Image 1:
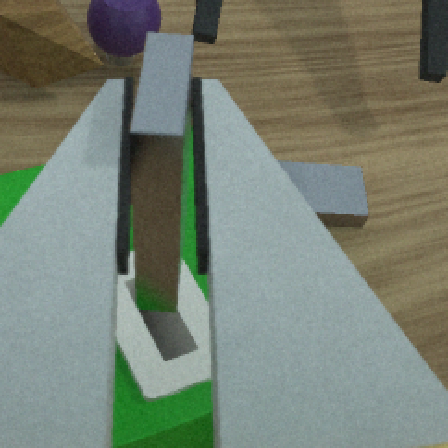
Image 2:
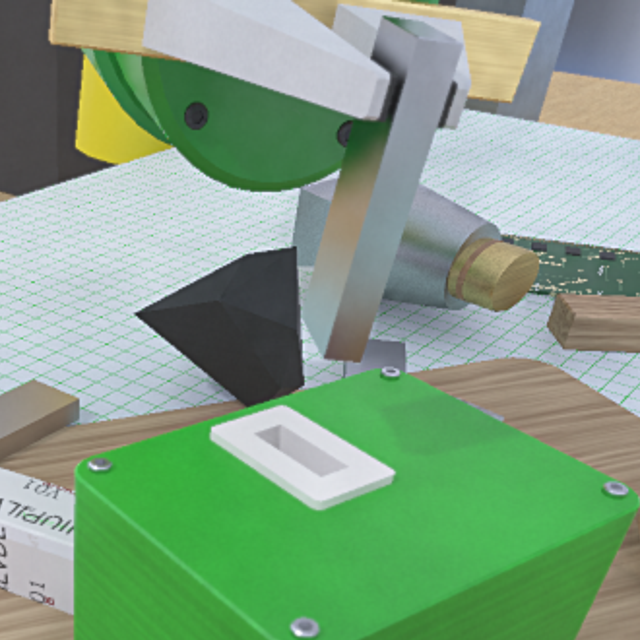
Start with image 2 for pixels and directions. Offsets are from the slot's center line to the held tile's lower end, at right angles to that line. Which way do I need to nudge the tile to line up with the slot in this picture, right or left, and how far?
Left, 2 mm
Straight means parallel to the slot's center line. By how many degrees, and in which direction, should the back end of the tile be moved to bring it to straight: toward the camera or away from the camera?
2.0°, toward the camera
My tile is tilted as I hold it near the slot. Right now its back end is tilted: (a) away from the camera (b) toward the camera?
a
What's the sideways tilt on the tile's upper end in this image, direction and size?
Right, 5.7°
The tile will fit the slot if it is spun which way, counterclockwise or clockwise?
counterclockwise
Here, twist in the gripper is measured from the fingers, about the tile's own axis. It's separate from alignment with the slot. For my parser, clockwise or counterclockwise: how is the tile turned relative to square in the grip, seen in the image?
clockwise
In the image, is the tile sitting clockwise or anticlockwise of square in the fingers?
clockwise
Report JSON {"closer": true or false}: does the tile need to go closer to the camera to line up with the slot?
{"closer": true}
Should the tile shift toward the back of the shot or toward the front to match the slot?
Toward the front
